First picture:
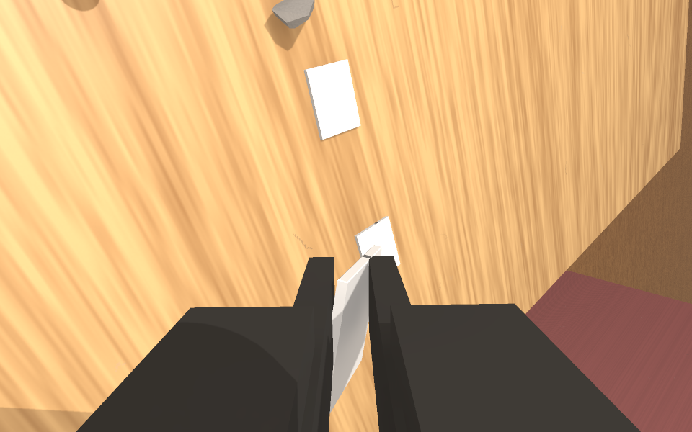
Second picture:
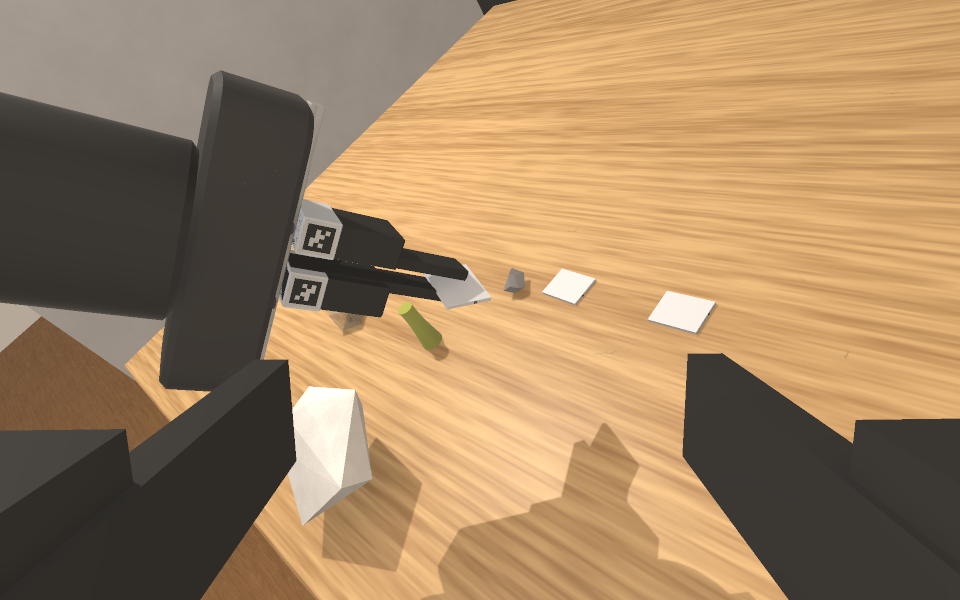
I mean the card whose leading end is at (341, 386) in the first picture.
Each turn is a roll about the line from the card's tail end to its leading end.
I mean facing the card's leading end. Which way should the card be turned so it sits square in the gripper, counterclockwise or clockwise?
Clockwise
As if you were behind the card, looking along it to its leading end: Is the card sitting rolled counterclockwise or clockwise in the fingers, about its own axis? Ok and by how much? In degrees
Clockwise, 20 degrees
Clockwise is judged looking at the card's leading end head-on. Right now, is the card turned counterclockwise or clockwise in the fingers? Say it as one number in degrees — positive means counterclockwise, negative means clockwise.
20
